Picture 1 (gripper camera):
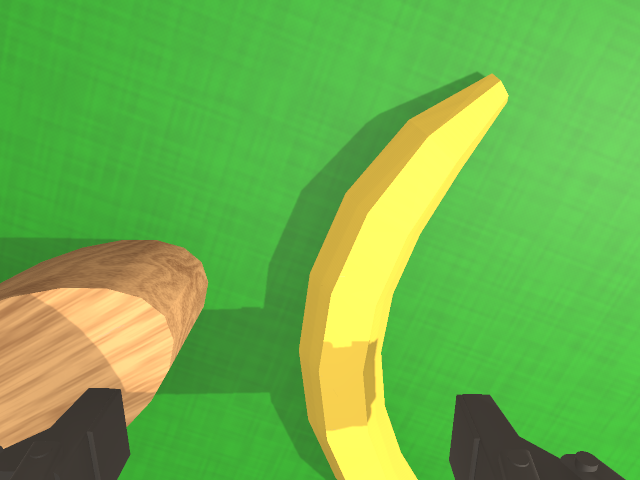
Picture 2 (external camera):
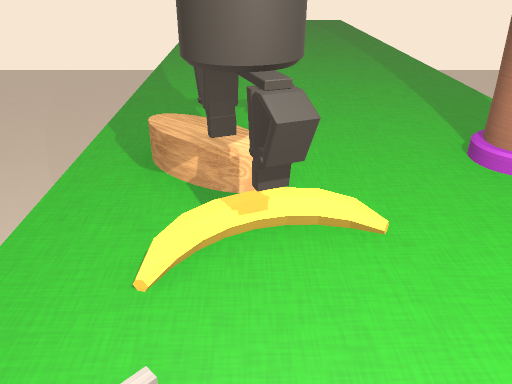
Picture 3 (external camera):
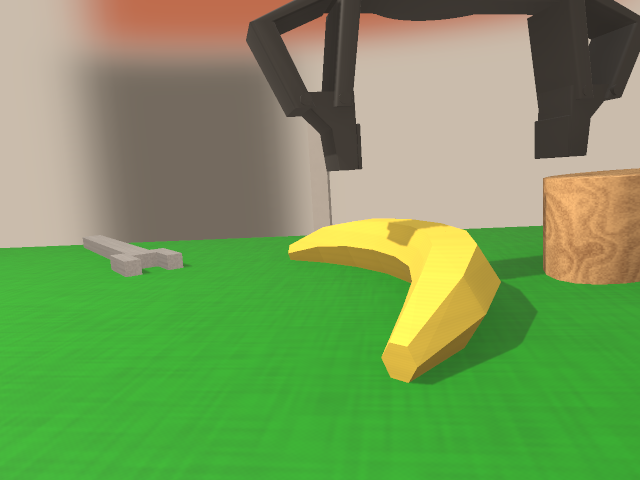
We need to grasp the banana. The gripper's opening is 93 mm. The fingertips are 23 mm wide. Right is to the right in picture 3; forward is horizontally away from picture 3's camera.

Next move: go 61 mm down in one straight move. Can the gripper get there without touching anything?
No
